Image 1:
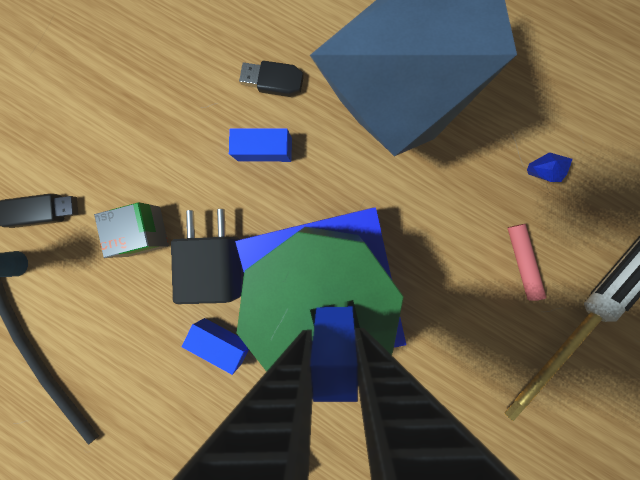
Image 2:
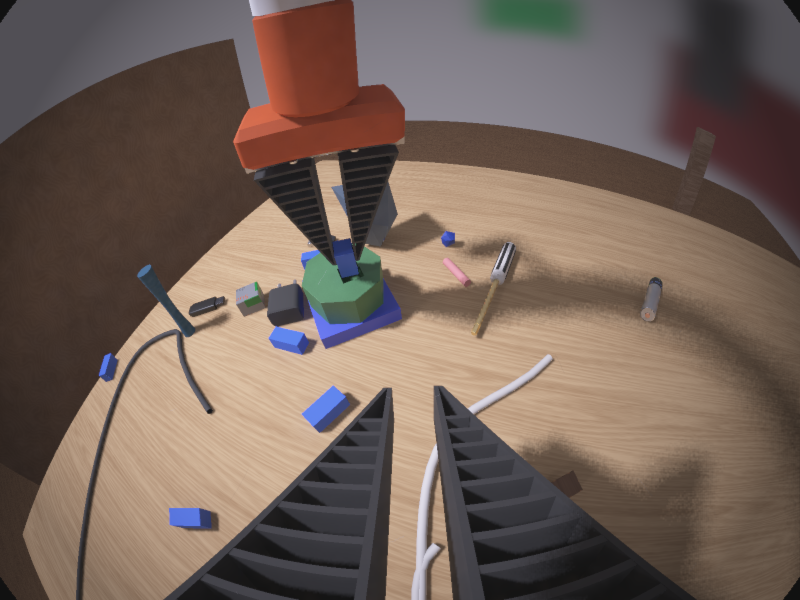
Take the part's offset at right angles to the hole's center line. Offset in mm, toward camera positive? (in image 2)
-2.7 mm

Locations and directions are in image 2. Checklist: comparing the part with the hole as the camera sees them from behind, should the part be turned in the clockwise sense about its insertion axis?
No

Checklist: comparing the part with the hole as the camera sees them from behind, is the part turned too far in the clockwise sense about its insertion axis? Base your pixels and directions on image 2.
Yes

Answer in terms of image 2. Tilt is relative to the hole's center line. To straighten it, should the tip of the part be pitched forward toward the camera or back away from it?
The tip should be pitched forward toward the camera.

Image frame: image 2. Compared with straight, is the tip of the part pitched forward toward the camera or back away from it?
The tip is pitched back away from the camera.
